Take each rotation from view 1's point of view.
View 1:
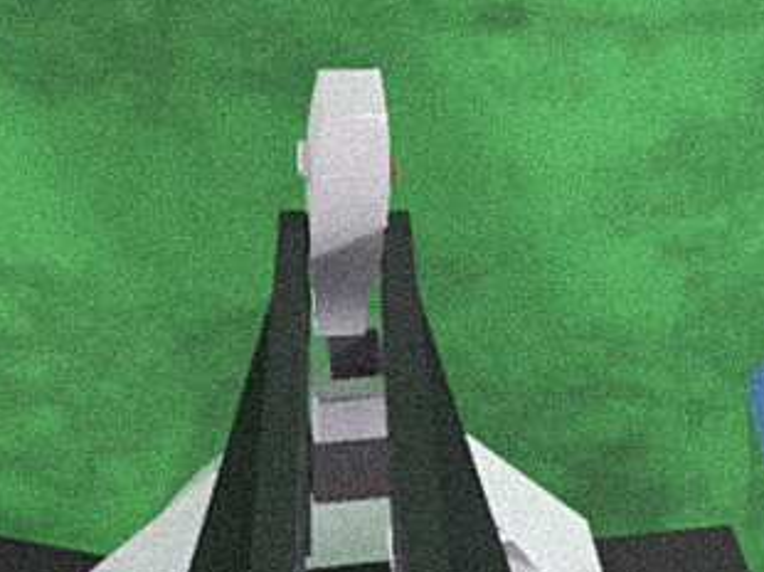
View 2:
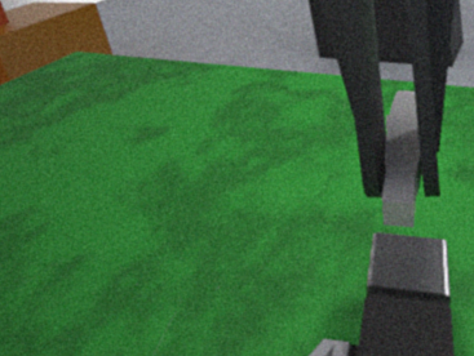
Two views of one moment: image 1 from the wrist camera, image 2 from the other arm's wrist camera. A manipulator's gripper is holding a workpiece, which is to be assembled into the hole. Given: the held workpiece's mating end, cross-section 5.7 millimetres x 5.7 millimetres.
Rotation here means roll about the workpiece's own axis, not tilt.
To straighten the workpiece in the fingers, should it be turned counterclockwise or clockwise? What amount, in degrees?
Clockwise, 4°
